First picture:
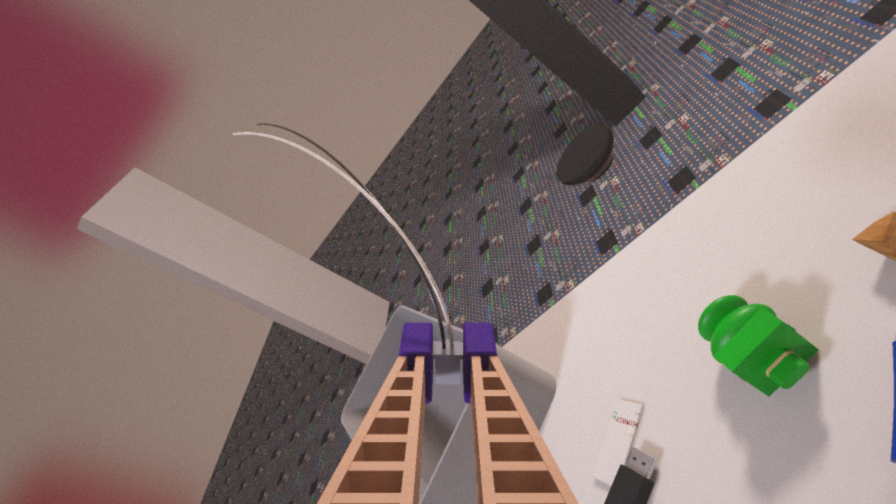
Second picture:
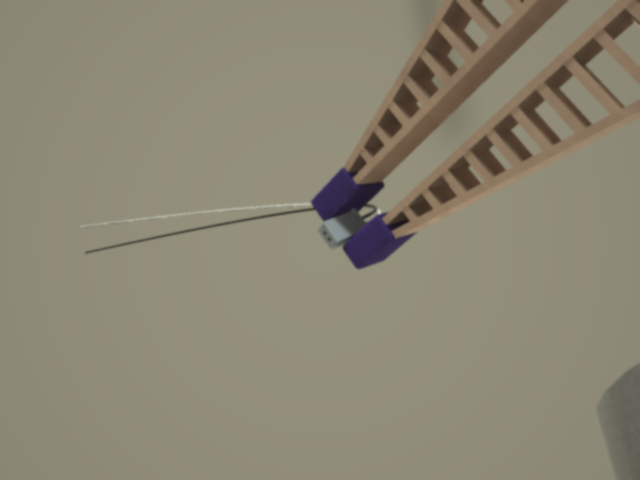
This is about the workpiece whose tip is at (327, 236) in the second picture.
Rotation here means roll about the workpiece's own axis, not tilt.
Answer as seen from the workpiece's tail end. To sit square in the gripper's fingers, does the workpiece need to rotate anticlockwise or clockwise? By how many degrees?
2° anticlockwise
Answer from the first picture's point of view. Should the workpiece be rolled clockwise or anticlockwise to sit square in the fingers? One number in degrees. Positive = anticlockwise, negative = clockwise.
2
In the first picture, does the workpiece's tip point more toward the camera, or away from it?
away
